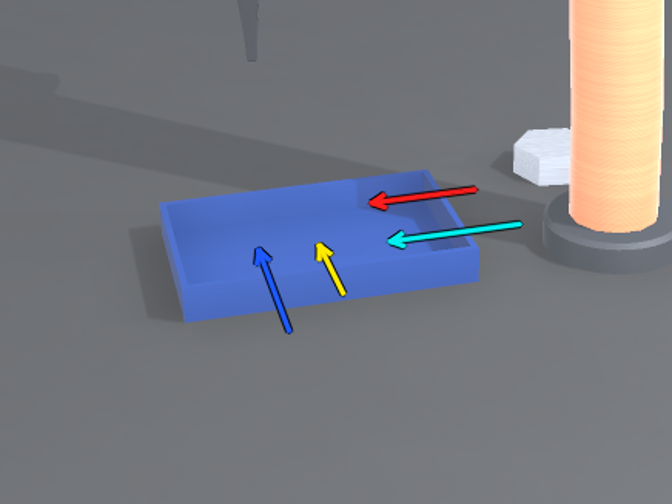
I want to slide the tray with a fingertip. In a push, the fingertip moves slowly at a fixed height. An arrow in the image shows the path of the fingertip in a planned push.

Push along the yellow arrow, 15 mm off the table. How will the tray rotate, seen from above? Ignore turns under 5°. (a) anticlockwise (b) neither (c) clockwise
b
